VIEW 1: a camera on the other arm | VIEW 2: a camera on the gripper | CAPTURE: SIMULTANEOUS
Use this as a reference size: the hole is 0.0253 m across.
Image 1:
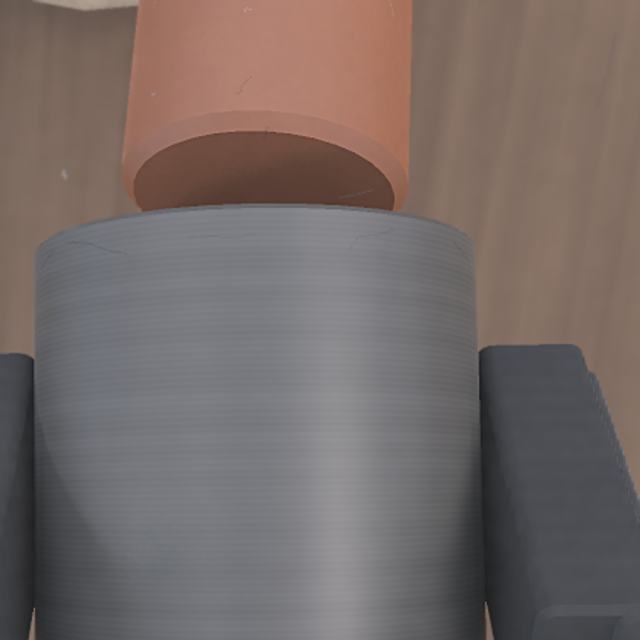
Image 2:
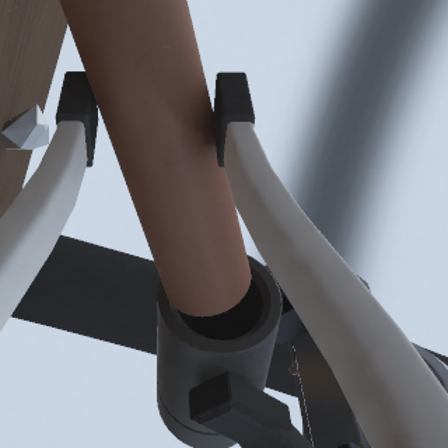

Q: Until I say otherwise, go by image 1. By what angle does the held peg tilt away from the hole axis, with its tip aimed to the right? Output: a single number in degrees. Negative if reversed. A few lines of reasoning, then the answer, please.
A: Tip at (263, 199)
10 mm back along its center line: (269, 98)
If it were straight, that would be at (261, 85)
The difference has a component of 8.2 px to the right
At about 11.44 px/mm, that's 8.2 / 11.44 = 0.7 mm
Its tail end leans asin(0.7 / 10) = 4° that way, so its tip points to the left
Answer: -4

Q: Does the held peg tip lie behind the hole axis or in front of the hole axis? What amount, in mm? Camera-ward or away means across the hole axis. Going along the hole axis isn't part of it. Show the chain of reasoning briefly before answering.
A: Image 1: tip at (263, 199), hole at (253, 253)
Image 2: tip at (208, 281), hole at (219, 295)
Let g be the gap along the axis, d the offset away from image 1's camera, and s the offset to the right in image 1
s ≈ 0.9 mm
In image 1 it looks 4.5 mm out along the axis: 0.98 g - 0.19 d = 4.5
In image 2 it looks -3.6 mm across the axis (right is positive): -0.98 d - 0.18 s = -3.6
Solving: g = 5.3 mm, d = 3.5 mm
Answer: behind, 3.5 mm

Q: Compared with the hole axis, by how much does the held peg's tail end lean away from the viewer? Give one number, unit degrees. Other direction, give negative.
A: 14
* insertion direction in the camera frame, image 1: [0.01, 1.00, -0.08]
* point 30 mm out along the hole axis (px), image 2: (227, 225)
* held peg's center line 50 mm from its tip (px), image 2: (167, 144)
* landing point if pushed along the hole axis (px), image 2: (207, 293)
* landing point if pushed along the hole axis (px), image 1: (264, 261)

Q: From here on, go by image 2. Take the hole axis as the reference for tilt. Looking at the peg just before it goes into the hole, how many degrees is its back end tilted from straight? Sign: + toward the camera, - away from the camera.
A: -2°
